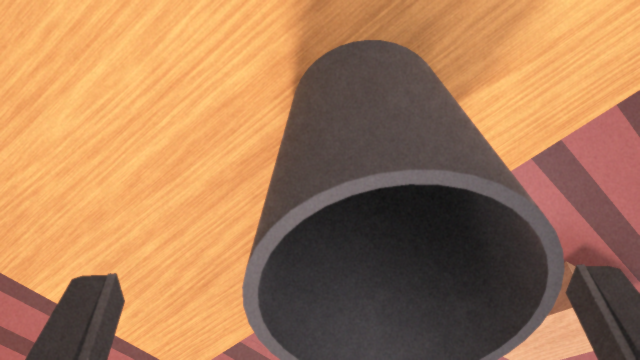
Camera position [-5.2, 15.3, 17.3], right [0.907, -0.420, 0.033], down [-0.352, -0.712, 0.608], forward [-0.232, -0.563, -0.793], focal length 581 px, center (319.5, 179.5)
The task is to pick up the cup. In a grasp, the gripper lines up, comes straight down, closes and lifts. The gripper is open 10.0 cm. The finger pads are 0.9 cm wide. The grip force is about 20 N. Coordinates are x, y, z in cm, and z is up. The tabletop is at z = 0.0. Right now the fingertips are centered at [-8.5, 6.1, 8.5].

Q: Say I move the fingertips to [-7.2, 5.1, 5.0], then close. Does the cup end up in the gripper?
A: Yes

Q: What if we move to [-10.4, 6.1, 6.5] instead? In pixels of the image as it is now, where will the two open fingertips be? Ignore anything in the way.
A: [77, 251] and [467, 244]

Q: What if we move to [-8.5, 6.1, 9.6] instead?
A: [107, 330] and [591, 320]

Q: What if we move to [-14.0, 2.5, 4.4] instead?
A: [79, 310] and [379, 304]
